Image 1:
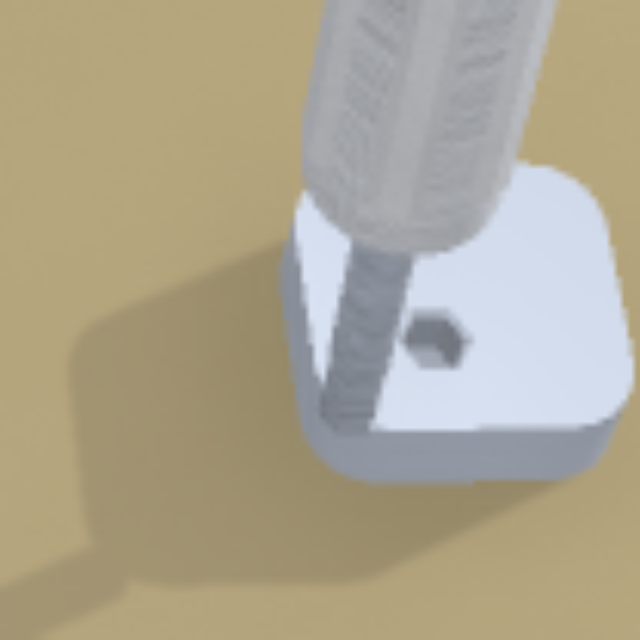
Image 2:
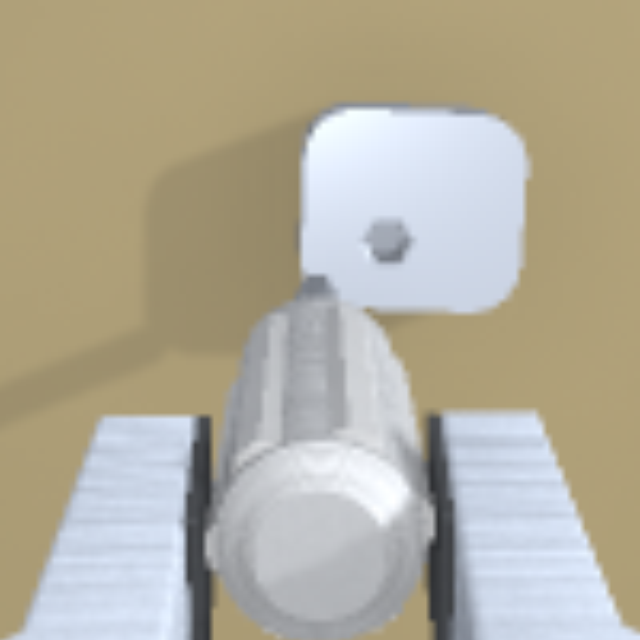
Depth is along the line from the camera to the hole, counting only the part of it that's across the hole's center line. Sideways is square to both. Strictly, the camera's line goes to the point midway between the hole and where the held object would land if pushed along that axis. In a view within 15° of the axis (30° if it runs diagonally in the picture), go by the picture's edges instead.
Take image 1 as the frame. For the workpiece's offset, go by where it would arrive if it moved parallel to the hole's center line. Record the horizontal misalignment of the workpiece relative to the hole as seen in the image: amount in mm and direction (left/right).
5.1 mm left
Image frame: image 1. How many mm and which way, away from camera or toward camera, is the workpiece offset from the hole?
10.0 mm toward the camera.
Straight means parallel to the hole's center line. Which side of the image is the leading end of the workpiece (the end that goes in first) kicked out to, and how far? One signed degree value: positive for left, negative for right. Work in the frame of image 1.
-2°
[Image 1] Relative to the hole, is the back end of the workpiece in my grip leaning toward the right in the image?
No
